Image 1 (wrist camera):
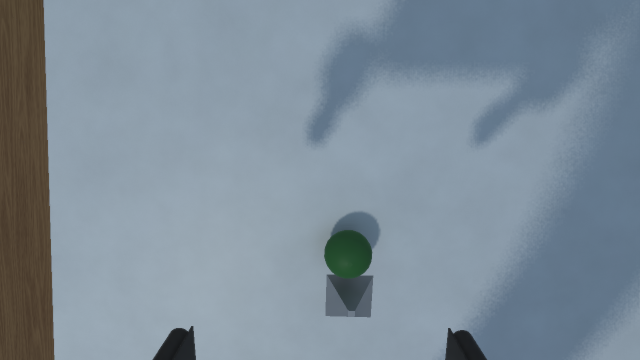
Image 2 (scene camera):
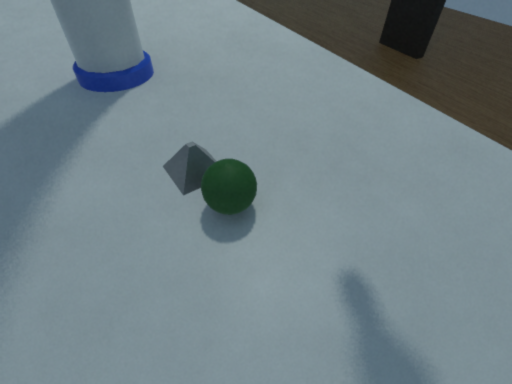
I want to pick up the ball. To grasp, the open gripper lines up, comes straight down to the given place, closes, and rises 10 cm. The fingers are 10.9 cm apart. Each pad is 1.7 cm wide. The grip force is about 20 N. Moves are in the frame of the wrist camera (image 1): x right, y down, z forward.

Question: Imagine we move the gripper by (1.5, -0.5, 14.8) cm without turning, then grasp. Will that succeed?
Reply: Yes

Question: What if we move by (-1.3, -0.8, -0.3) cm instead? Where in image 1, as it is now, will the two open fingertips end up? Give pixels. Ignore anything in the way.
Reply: (161, 328) and (418, 330)

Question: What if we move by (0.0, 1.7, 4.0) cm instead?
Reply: (220, 341) and (420, 342)

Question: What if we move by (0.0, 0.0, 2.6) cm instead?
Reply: (213, 319) and (427, 321)

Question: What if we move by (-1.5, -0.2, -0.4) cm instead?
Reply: (156, 343) and (414, 345)
